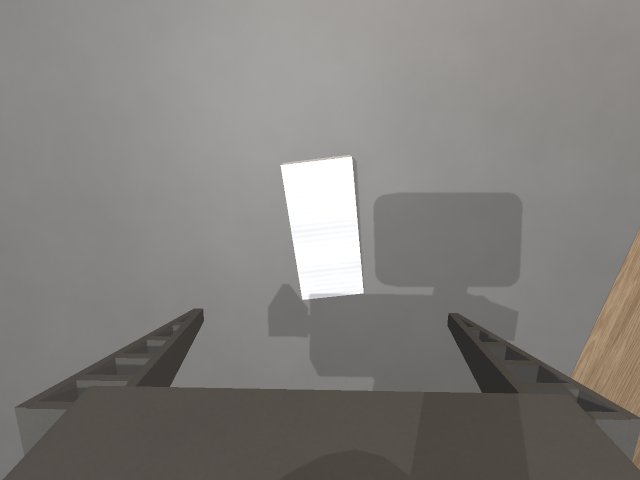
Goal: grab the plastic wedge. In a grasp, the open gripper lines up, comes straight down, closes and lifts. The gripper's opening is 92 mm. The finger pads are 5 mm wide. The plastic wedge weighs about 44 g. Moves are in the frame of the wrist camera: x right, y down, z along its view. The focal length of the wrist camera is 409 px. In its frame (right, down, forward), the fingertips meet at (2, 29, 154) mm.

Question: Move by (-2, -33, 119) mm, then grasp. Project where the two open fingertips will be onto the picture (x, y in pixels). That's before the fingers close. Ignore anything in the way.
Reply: (251, 232) and (389, 234)

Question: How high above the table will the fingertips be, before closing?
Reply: 7 mm

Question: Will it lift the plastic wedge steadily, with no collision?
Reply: Yes

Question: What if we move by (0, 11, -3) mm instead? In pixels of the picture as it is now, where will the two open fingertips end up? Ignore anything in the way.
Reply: (201, 345) and (449, 350)

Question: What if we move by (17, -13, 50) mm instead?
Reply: (266, 269) and (450, 273)
